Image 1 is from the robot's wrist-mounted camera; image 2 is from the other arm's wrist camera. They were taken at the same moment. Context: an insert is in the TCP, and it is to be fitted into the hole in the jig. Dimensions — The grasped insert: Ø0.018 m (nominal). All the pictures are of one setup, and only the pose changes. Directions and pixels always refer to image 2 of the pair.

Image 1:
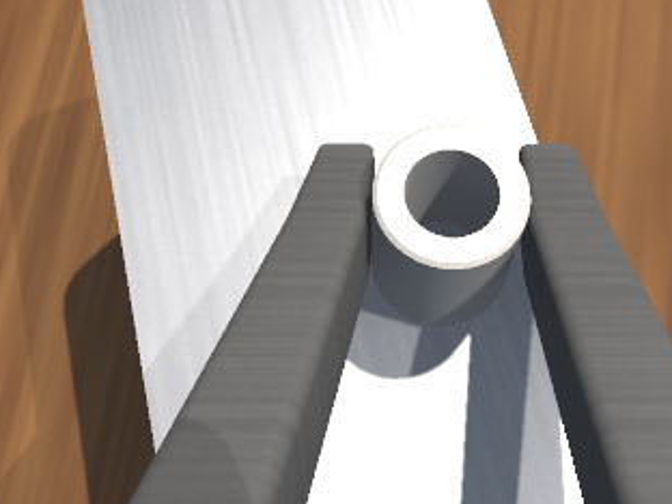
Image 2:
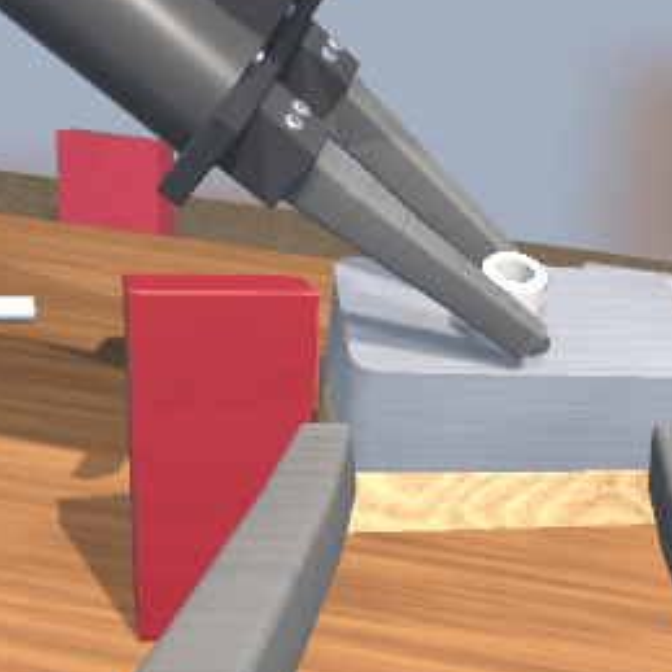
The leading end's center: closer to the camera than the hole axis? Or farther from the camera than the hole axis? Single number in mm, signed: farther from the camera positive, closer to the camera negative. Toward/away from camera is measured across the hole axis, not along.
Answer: -1.6

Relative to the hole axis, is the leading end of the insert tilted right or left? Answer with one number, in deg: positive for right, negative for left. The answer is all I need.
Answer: -0.6

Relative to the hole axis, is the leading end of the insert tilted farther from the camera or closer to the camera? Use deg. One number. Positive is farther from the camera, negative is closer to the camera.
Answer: 4.3

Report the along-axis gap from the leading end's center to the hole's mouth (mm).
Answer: 1.8 mm

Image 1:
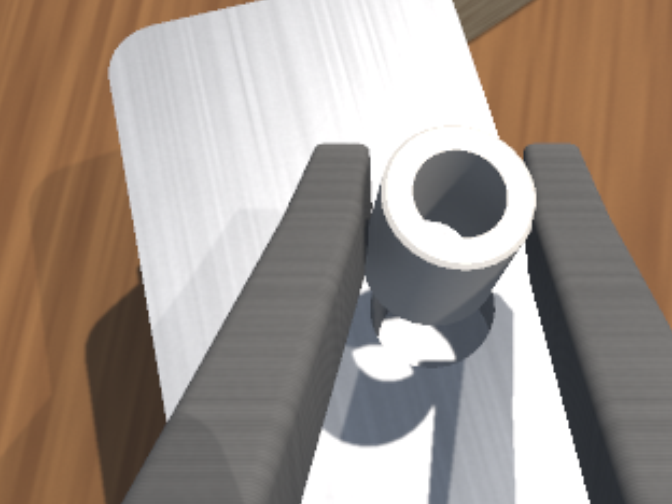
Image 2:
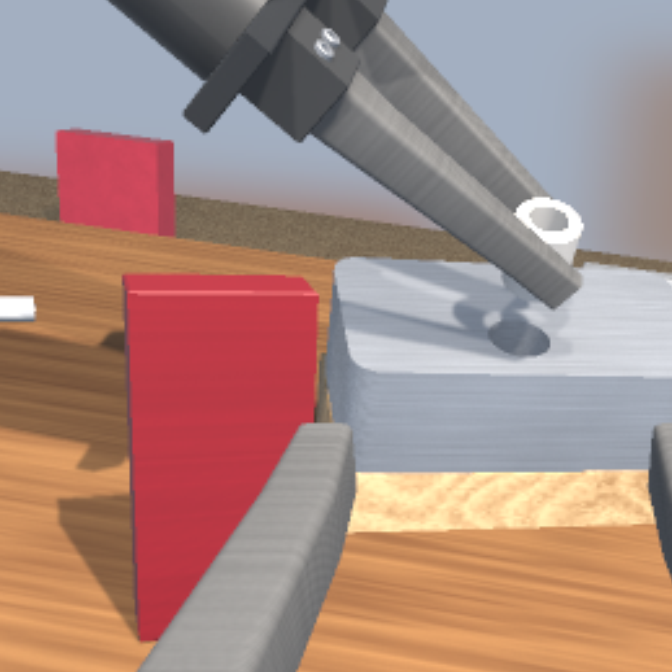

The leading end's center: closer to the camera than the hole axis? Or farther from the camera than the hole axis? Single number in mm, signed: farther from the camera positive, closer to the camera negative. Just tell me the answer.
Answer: 0.0

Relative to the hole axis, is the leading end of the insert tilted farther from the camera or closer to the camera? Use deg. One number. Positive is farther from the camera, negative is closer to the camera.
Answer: 10.1

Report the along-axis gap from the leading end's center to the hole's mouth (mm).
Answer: 19.7 mm

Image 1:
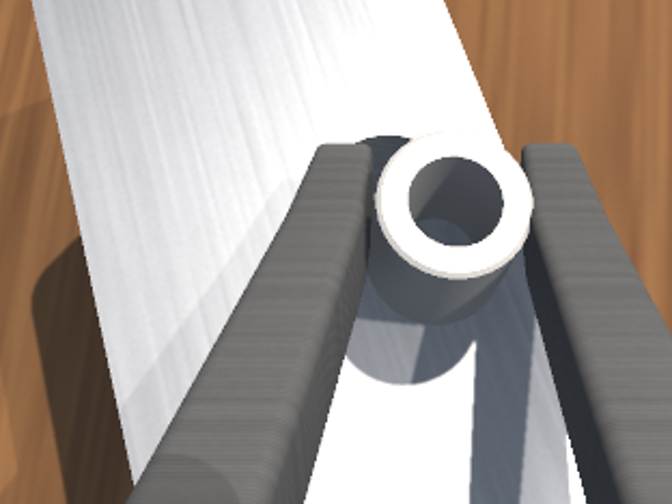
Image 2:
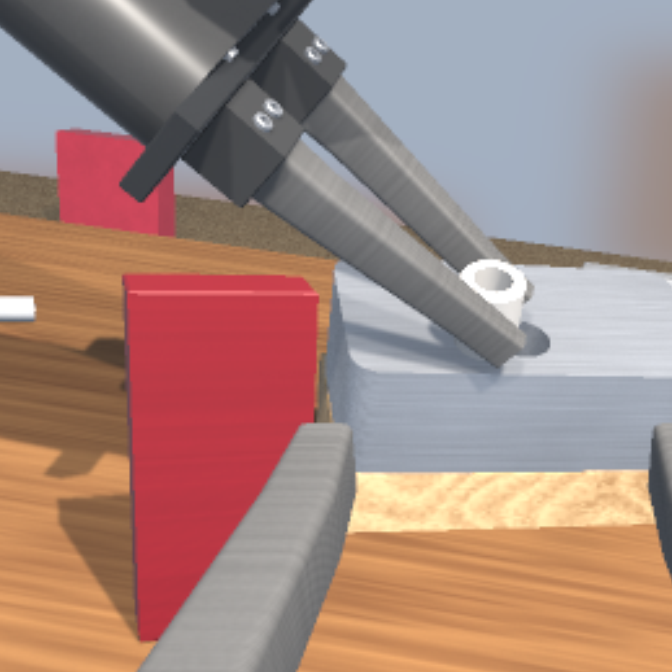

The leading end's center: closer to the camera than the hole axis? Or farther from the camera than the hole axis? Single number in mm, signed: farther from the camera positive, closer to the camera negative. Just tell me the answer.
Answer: -6.8

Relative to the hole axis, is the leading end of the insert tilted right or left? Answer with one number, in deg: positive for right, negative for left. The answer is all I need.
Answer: 2.9

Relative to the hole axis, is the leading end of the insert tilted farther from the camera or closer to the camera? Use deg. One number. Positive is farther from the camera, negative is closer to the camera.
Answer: 7.2

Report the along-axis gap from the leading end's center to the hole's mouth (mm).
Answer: 1.4 mm

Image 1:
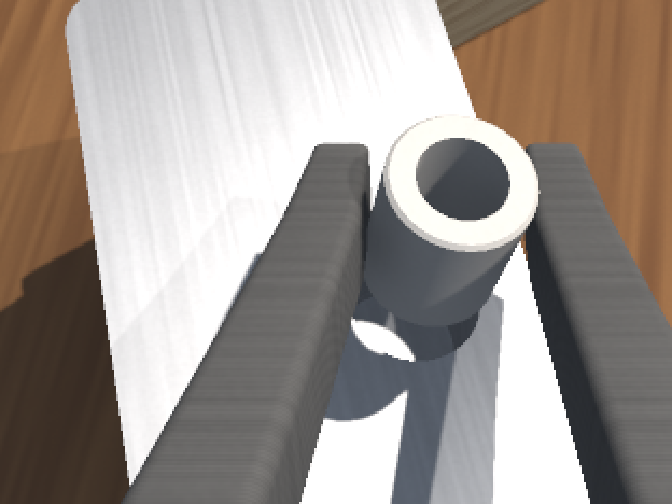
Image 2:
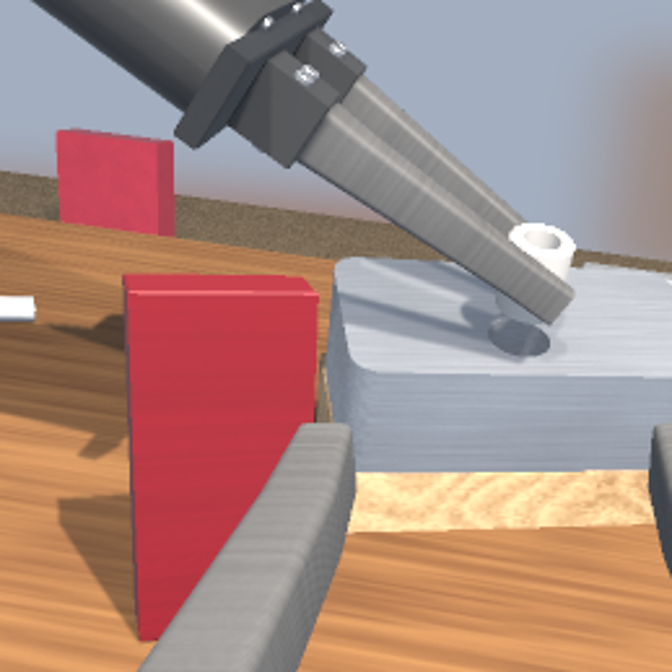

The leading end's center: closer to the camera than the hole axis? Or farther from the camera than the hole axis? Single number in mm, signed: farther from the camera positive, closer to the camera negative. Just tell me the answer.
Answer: 0.0

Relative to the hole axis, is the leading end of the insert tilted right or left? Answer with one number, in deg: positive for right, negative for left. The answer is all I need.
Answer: 0.0

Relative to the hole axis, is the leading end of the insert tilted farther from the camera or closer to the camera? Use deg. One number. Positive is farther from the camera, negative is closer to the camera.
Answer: 0.0

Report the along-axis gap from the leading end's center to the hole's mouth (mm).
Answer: 11.2 mm
